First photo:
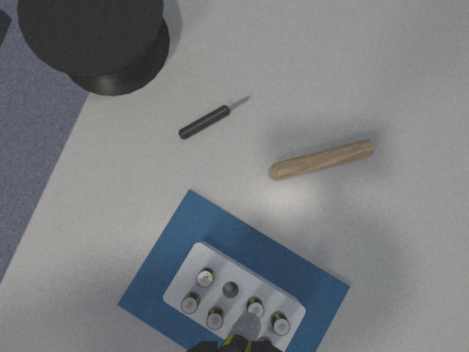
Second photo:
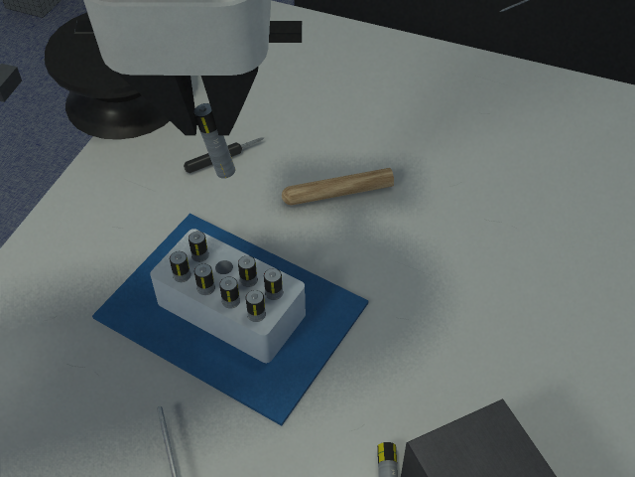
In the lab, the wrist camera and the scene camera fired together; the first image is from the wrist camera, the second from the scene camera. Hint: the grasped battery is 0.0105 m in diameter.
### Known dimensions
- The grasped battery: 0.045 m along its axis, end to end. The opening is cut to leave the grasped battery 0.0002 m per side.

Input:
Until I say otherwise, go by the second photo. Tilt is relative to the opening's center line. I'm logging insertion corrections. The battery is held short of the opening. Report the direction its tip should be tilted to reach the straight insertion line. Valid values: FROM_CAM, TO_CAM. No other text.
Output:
FROM_CAM
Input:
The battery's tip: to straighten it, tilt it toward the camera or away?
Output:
Away, by 2°.
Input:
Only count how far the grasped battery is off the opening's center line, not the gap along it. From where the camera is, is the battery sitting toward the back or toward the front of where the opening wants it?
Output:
front
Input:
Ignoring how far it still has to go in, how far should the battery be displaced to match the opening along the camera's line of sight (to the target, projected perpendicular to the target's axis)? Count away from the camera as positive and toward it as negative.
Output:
+2.1 mm
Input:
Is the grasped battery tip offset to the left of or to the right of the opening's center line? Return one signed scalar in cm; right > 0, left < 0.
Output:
0.87
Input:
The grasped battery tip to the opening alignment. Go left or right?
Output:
Left
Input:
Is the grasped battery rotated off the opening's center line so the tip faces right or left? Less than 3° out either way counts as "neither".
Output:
Right
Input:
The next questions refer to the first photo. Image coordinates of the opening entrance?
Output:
(230, 289)
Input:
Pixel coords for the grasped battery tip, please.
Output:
(249, 324)
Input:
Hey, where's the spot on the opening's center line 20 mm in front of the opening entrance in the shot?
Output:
(230, 295)
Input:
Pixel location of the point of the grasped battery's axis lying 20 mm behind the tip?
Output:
(242, 338)
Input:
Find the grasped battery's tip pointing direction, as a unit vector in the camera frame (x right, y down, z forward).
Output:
[0.17, 0.15, 0.97]
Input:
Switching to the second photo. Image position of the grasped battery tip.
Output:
(226, 171)
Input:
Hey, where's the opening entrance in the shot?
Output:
(224, 267)
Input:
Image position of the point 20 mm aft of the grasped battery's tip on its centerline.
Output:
(216, 144)
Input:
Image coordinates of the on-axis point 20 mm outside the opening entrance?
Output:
(221, 246)
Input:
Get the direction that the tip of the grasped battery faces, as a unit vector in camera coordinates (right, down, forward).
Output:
[0.17, 0.64, 0.75]
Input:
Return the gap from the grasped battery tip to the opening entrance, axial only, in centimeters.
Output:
8.38
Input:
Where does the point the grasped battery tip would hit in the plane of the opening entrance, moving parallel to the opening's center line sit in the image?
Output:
(238, 268)
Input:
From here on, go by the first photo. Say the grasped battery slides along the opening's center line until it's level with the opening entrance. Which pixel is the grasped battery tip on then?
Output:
(243, 290)
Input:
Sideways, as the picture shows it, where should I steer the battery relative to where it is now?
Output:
Further left
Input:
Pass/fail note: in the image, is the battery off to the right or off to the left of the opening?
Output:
Off to the right
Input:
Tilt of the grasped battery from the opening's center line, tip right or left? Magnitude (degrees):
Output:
10° right
